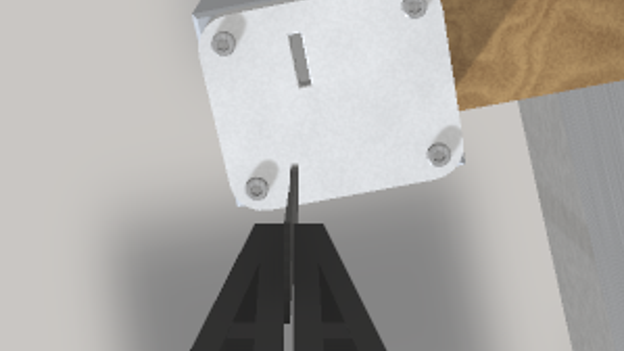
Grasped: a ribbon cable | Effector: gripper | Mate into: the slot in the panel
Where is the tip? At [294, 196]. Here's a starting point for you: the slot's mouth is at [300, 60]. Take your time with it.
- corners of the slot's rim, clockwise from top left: [288, 35], [300, 32], [311, 84], [299, 87]
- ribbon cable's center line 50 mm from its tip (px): [287, 269]
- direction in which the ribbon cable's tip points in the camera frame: [0.01, -0.07, 1.00]

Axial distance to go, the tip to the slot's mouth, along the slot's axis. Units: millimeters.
Unclear when looking along the axis: about 41 to 60 mm. A look from the side would help.
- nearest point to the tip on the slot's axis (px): [299, 145]
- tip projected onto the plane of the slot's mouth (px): [296, 98]

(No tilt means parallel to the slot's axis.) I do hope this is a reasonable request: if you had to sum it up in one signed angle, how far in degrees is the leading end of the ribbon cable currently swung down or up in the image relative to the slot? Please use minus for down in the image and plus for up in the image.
-14°

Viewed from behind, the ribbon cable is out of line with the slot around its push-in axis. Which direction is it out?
Clockwise

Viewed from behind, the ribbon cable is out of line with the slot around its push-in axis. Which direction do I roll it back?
Counterclockwise

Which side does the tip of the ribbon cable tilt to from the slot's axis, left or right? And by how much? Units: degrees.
0°

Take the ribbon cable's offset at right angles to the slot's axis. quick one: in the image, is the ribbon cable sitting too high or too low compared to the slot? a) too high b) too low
b

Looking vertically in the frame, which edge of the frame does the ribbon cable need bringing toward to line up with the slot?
The top edge
